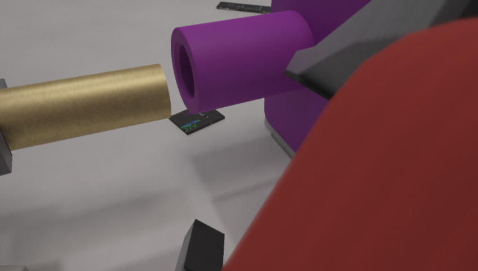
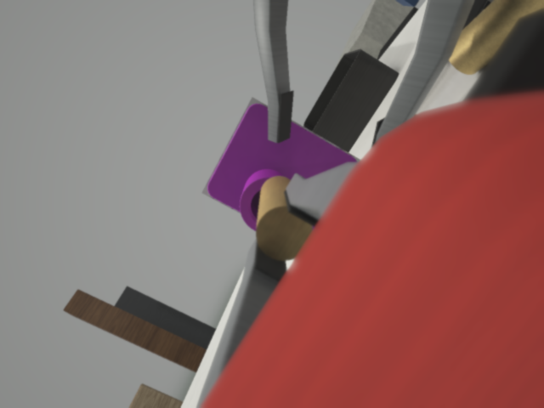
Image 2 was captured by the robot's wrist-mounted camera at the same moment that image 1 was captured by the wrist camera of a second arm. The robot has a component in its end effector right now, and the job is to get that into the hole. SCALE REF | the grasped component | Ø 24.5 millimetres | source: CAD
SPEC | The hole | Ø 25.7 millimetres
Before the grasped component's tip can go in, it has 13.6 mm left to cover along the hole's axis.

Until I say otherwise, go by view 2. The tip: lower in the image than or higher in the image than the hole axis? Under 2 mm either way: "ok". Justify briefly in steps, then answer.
Tip at x=278, y=194, hole at x=268, y=206
Gap along the axis ≈ 13.6 mm
Pushed straight in, it lands at x=277, y=190
Its miss has a component of 15.3 px toward the top of the picture
Scale that way ≈ 1.38 px/mm
Offset = 15.3 / 1.38 = 11.1 mm
Answer: higher
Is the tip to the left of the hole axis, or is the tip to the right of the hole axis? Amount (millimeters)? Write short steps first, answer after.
Tip at x=278, y=194, hole at x=268, y=206
Gap along the axis ≈ 13.6 mm
Pushed straight in, it lands at x=277, y=190
Its miss has a component of 9.1 px to the right
Scale that way ≈ 1.4 px/mm
Offset = 9.1 / 1.4 = 6.5 mm
Answer: right, 6.5 mm
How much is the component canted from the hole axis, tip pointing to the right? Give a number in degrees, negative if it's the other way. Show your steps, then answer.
Tip at x=278, y=194
50 mm back along its center line: x=281, y=213
If it were straight, that would be at x=283, y=209
The difference has a component of 1.9 px to the left
At about 1.9 px/mm, that's 1.9 / 1.9 = 1.0 mm
Its back end leans asin(1.0 / 50) = 1° that way, so its tip points to the right
Answer: +1
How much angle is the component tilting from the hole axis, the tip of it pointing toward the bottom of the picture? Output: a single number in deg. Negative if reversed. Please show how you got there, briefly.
Tip at x=278, y=194
50 mm back along its center line: x=281, y=213
If it were straight, that would be at x=283, y=209
The difference has a component of 3.4 px toward the bottom of the picture
At about 1.86 px/mm, that's 3.4 / 1.86 = 1.8 mm
Its back end leans asin(1.8 / 50) = 2° that way, so its tip points toward the top of the picture
Answer: -2
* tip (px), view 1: x=163, y=91
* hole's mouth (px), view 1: x=183, y=72
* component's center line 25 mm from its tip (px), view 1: x=106, y=101
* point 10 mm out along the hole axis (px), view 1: x=163, y=76
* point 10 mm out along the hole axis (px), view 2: x=269, y=209
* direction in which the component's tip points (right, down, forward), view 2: [-0.01, -0.22, 0.97]
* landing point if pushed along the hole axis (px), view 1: x=192, y=85
